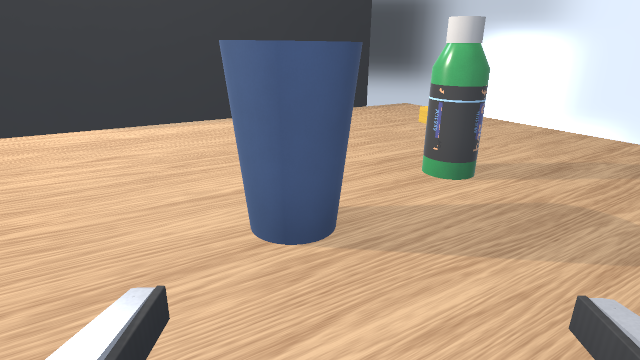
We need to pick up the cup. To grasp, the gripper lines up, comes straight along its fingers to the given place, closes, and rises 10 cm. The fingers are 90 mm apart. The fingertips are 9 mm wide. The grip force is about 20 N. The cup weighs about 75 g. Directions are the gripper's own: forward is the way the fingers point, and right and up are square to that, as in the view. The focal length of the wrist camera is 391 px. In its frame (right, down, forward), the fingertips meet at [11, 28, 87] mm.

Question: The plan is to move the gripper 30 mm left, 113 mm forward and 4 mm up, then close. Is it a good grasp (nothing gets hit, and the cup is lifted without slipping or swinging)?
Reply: No

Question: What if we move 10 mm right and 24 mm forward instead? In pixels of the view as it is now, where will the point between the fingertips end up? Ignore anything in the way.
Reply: [395, 253]

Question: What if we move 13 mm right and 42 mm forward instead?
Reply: [396, 225]

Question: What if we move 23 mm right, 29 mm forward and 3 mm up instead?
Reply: [436, 236]

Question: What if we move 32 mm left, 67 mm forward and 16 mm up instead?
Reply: [269, 154]

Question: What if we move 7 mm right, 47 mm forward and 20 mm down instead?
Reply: [372, 271]

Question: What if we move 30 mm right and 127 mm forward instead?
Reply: [401, 155]
